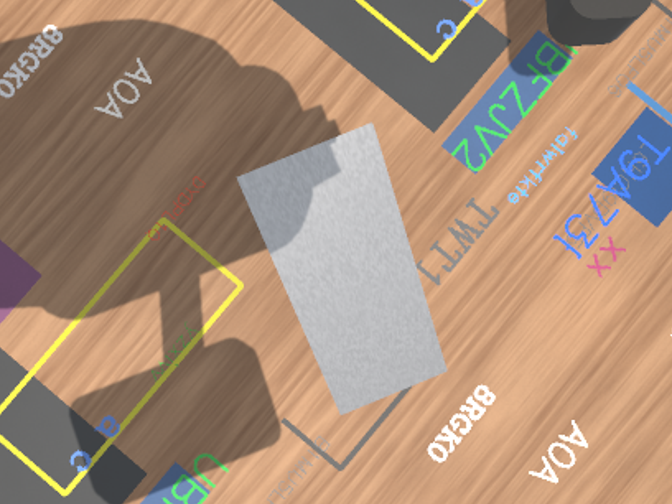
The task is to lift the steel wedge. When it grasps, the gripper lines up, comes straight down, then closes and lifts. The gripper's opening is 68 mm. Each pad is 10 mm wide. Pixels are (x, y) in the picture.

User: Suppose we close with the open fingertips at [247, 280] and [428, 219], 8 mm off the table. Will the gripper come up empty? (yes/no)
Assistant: no
